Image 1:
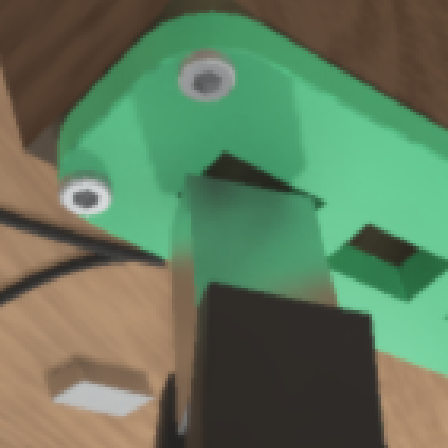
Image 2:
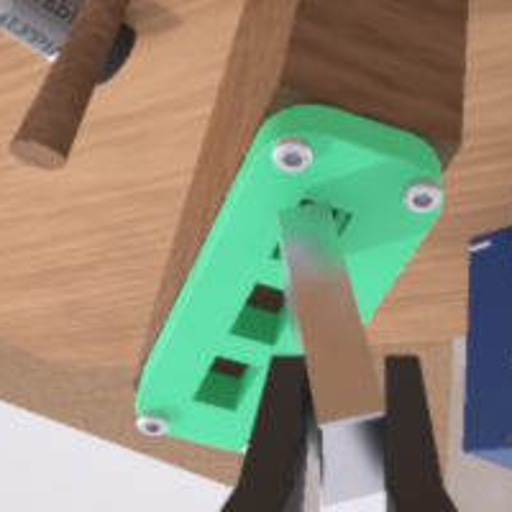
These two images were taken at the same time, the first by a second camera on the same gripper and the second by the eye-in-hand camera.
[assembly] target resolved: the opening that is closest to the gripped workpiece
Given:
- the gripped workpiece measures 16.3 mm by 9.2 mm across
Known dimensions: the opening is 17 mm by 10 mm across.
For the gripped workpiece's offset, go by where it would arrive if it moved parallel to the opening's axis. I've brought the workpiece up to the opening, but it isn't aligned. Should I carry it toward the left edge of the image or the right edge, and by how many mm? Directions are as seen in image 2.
The right edge, 1.1 mm

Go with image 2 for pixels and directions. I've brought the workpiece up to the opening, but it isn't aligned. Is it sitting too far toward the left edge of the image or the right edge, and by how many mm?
The left edge, 1.1 mm

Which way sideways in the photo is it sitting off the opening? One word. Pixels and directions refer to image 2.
left

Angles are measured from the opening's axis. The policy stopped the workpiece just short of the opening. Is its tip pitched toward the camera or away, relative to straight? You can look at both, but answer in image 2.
Its tip is pitched away from the camera.

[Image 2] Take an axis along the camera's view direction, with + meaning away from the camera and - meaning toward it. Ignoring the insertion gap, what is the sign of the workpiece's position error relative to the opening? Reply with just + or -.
-

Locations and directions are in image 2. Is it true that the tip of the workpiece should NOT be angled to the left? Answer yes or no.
yes

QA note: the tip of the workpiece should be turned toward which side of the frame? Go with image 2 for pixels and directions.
Right

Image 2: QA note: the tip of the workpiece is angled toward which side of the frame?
Left

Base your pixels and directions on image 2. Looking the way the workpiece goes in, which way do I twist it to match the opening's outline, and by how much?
Clockwise, 23°

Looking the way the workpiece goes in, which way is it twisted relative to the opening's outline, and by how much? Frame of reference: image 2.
Counterclockwise, 23°

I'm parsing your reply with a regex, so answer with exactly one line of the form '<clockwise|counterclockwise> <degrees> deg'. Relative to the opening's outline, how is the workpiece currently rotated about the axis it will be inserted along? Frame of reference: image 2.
counterclockwise 23 deg
